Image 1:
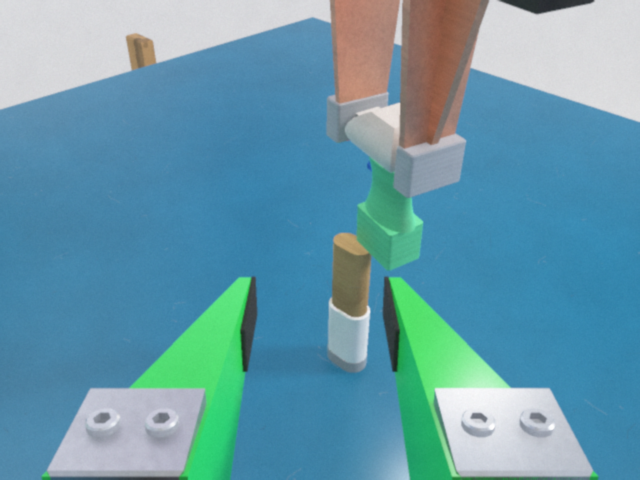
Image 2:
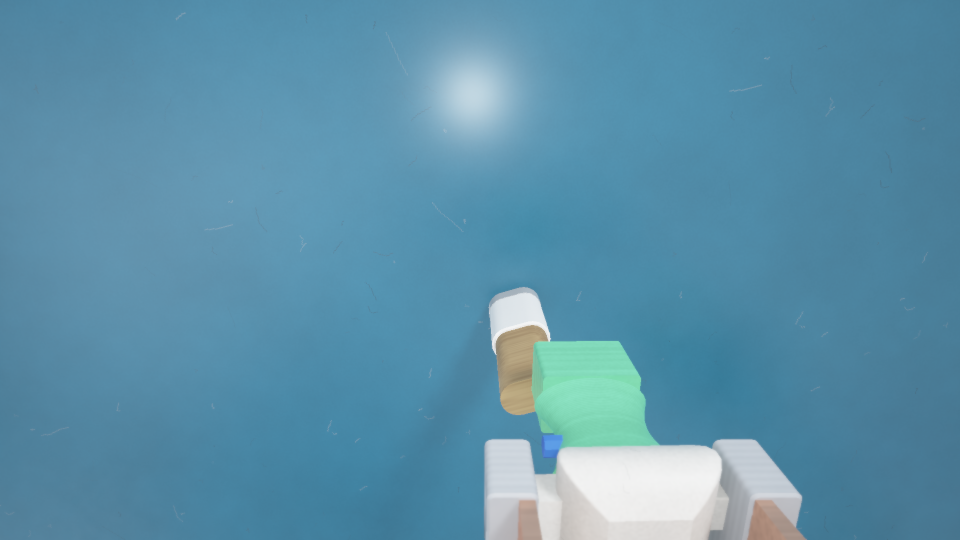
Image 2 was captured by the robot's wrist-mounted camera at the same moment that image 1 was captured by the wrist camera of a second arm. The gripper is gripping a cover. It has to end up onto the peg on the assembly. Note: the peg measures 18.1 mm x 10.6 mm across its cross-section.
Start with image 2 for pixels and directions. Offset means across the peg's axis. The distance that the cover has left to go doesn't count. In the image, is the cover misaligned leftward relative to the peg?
No

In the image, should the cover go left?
Yes

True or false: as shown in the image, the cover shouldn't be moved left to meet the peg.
False

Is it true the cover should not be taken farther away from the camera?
No

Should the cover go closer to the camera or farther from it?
Farther

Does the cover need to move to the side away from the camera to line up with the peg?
Yes

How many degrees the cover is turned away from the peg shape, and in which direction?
17° clockwise

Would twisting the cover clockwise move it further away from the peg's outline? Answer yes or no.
Yes

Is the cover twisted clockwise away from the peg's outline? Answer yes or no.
Yes

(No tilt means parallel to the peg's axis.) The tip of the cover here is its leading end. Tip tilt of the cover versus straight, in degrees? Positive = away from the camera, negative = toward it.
-3°

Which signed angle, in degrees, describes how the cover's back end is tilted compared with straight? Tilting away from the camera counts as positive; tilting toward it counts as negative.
+3°

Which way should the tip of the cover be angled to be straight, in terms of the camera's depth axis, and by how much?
Away from the camera, 3°
